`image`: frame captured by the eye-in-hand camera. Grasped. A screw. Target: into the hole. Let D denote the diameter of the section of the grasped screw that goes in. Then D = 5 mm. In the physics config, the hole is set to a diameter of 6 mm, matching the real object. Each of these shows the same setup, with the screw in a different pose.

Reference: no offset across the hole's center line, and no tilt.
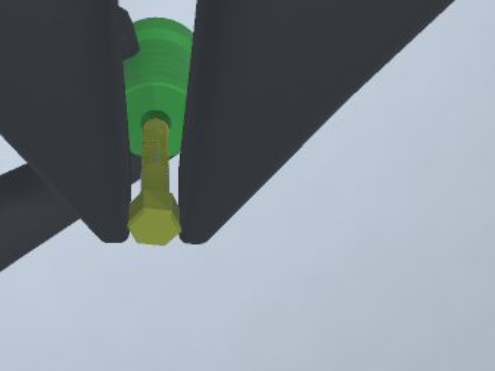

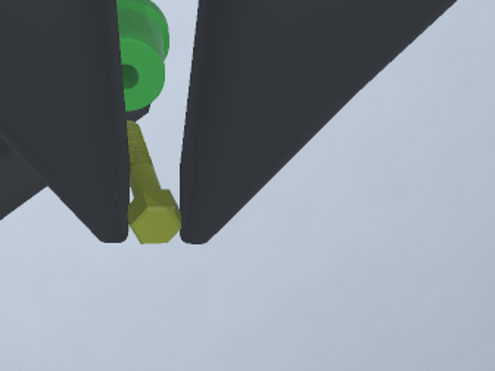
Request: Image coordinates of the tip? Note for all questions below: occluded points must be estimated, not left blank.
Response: (127, 131)
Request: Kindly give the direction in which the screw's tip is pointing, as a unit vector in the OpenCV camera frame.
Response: [-0.24, -0.66, 0.72]

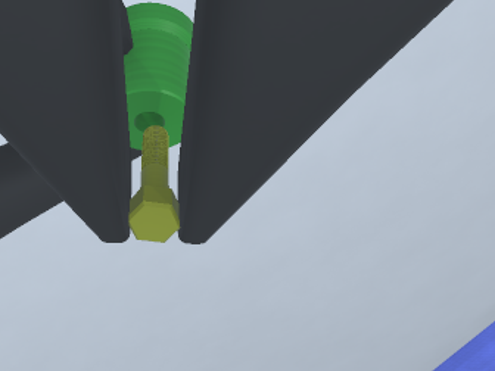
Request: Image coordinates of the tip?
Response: (155, 136)
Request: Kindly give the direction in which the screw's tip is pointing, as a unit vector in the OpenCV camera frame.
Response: [-0.02, -0.61, 0.79]

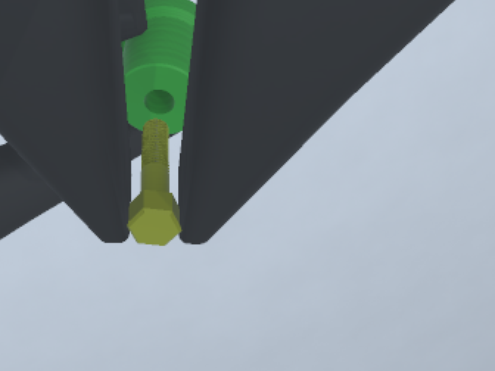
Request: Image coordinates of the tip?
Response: (155, 128)
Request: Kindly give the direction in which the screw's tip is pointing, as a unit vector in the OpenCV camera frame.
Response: [-0.02, -0.68, 0.73]

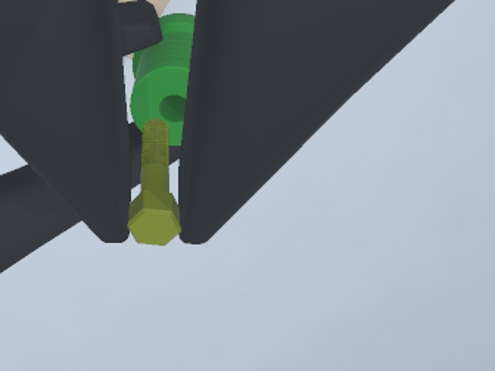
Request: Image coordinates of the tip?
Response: (155, 128)
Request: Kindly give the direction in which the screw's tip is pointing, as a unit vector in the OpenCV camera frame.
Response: [-0.02, -0.68, 0.73]

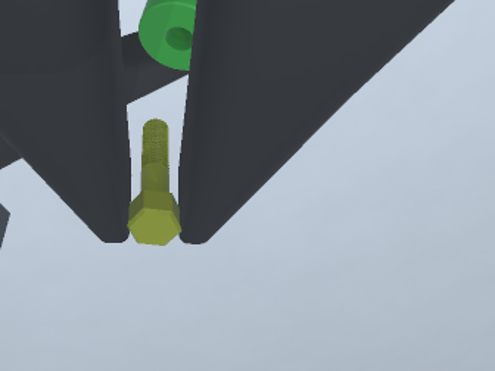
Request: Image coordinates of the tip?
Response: (155, 128)
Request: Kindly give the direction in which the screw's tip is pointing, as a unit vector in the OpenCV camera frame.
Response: [-0.02, -0.68, 0.73]

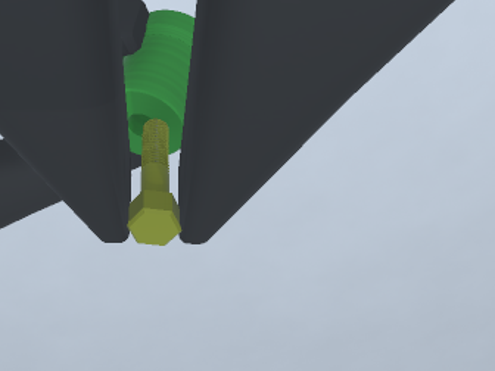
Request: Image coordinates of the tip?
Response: (155, 128)
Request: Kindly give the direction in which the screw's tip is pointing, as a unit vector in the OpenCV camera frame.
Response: [-0.02, -0.68, 0.73]

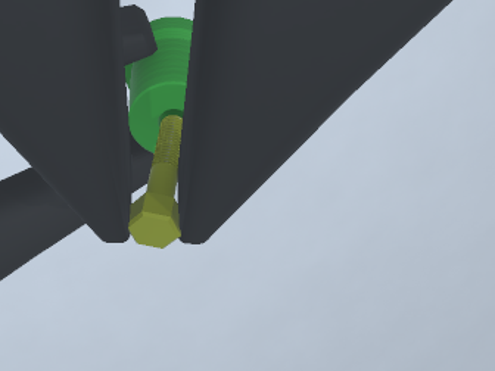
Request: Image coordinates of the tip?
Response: (173, 125)
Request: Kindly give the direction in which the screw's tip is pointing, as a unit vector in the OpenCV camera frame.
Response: [0.12, -0.72, 0.68]
